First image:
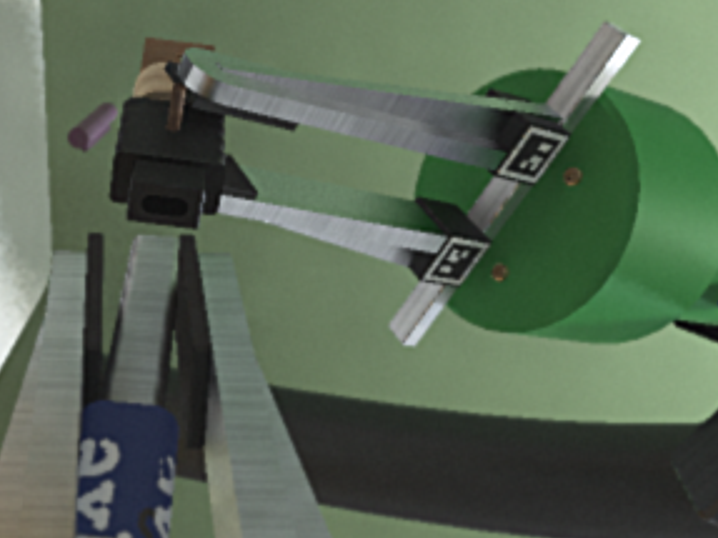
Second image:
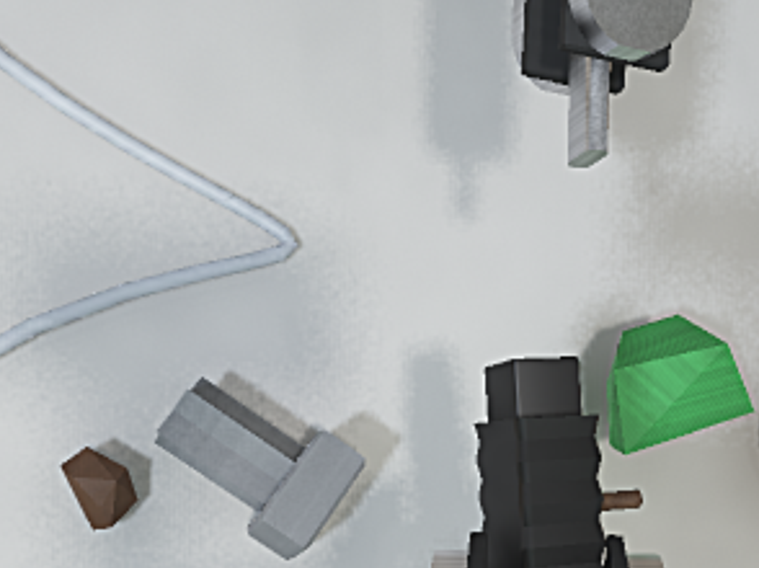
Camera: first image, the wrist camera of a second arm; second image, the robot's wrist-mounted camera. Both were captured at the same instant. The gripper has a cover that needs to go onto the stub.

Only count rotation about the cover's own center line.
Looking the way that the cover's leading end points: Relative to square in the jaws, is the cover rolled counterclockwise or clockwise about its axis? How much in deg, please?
Clockwise, 17°
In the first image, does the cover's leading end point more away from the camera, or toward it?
Toward
